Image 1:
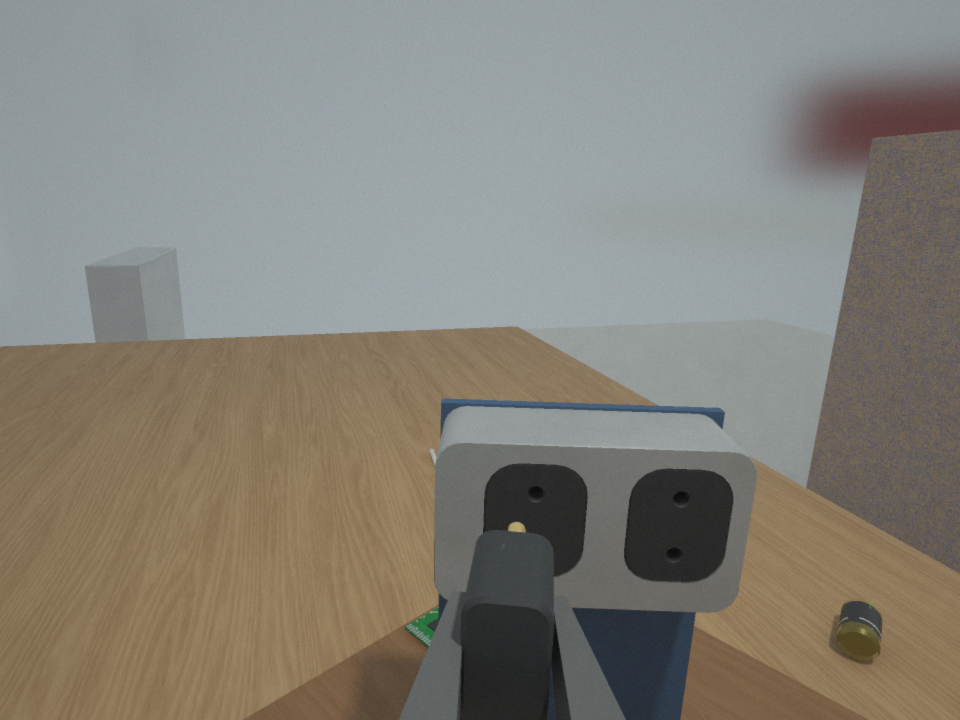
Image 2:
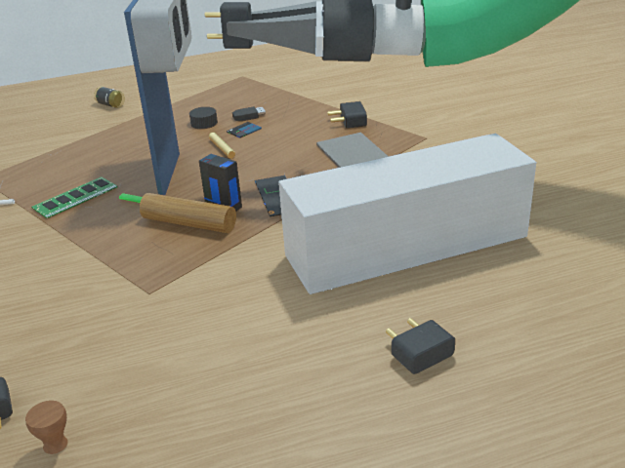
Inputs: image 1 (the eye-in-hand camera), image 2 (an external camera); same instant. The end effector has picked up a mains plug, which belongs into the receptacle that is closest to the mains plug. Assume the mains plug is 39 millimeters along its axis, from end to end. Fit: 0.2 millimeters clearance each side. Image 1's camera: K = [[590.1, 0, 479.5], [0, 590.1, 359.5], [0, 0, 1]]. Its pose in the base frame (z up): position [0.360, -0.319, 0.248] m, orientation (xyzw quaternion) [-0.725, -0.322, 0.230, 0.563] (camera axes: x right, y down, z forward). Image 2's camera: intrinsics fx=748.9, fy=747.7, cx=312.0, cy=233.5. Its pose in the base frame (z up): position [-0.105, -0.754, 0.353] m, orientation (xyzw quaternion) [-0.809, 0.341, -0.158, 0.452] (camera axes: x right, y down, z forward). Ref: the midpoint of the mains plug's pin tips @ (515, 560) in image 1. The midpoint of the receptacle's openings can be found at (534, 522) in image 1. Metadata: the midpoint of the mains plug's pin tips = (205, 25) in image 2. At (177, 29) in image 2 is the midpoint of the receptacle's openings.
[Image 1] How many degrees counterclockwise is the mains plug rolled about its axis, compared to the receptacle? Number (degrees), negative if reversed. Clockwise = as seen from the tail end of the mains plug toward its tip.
0
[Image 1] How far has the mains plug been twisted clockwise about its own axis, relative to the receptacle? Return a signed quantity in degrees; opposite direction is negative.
0
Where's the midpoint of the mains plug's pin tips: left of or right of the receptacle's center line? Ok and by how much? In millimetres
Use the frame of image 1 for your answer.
Left, 6.4 mm
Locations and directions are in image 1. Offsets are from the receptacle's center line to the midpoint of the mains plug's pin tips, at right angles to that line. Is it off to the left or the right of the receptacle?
left
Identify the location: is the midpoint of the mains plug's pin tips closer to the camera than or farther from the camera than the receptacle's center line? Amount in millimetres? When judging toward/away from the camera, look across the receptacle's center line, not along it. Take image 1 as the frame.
Closer, 5.3 mm
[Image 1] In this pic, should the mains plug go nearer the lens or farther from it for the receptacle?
Farther
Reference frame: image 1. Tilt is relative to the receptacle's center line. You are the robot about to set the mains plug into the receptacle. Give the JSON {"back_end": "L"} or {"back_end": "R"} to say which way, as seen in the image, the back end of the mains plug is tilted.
{"back_end": "L"}
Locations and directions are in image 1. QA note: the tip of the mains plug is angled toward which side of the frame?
Right
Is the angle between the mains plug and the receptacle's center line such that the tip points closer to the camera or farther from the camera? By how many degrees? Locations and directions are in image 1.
Closer, 1°
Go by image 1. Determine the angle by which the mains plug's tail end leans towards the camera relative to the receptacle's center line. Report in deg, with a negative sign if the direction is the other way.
-1
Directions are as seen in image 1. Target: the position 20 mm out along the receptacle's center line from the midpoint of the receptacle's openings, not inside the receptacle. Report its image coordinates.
(539, 561)
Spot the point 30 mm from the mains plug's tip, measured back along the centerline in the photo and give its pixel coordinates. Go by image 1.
(507, 647)
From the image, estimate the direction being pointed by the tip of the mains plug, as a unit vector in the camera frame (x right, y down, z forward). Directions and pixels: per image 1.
[0.11, -0.28, 0.95]
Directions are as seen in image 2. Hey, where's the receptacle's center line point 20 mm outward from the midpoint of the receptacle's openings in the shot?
(199, 28)
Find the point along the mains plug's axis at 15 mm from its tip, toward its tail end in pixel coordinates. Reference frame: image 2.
(222, 25)
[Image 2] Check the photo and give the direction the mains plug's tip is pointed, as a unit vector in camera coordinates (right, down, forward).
[-0.99, -0.03, 0.10]
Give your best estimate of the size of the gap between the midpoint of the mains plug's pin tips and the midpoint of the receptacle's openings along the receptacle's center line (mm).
26.9 mm
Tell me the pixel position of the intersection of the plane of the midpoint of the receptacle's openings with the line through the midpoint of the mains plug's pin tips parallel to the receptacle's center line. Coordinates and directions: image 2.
(175, 27)
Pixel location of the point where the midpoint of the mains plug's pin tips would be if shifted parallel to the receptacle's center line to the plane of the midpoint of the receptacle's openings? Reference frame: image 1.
(511, 508)
